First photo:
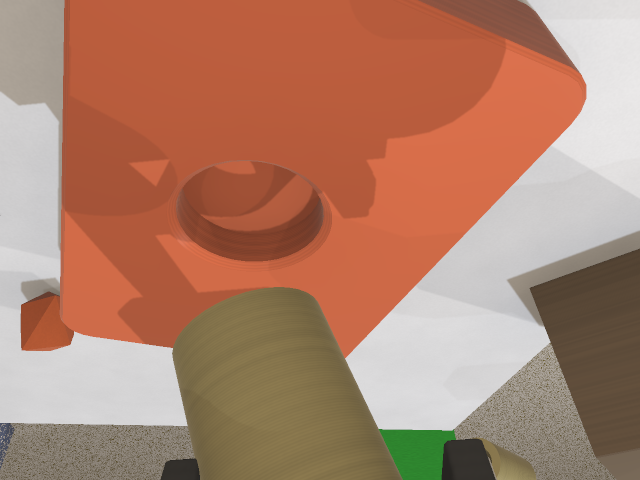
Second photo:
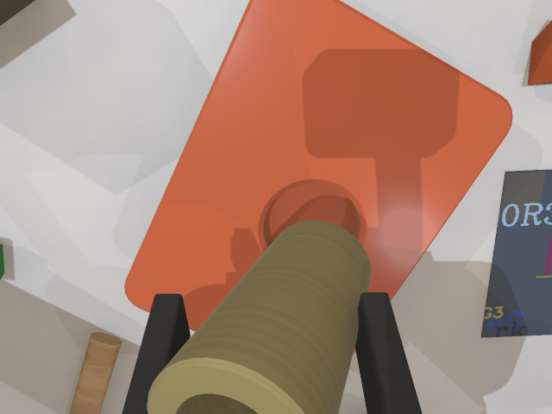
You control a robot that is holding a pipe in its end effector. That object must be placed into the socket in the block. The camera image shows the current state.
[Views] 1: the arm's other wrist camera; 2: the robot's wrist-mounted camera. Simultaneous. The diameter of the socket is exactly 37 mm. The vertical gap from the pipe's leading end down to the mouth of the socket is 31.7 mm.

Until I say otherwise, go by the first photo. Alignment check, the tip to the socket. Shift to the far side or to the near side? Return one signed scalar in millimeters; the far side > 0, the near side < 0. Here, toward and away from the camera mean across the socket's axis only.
-1
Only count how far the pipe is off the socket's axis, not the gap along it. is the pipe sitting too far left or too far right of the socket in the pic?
too far right
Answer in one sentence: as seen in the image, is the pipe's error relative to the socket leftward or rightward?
Its error is rightward.
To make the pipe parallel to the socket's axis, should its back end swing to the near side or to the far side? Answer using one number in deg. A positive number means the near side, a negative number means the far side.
-4
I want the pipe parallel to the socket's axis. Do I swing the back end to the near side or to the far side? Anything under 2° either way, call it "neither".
far side
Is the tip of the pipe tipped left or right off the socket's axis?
left
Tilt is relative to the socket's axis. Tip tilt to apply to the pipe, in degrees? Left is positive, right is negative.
-19°
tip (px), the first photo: (250, 337)
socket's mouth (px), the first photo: (250, 222)
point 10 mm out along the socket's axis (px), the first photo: (248, 254)
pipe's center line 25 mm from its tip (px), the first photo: (290, 452)
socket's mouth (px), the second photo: (312, 231)
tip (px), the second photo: (318, 269)
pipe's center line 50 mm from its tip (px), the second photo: (260, 380)
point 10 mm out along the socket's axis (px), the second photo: (314, 242)
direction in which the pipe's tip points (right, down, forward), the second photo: [0.32, -0.31, 0.89]
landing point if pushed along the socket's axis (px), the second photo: (309, 229)
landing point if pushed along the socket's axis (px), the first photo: (256, 224)
